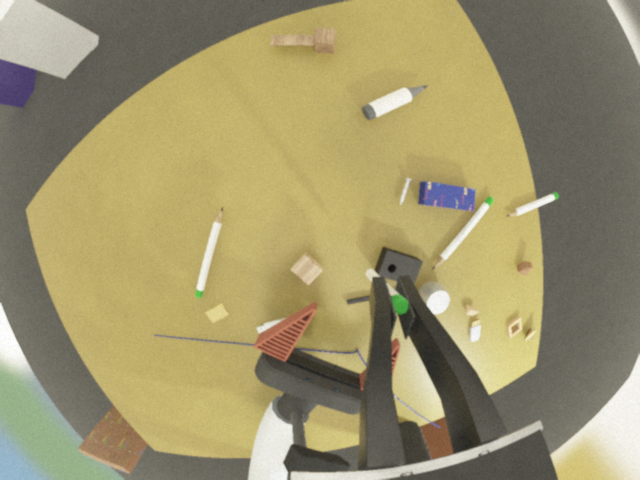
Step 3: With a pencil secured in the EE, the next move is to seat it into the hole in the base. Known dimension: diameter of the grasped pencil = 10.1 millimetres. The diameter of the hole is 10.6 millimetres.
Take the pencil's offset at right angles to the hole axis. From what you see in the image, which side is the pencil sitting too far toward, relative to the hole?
The left
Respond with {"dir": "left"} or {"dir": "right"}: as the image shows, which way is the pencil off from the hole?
{"dir": "left"}
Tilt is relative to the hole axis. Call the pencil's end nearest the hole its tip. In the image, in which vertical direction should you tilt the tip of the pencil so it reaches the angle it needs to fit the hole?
Up
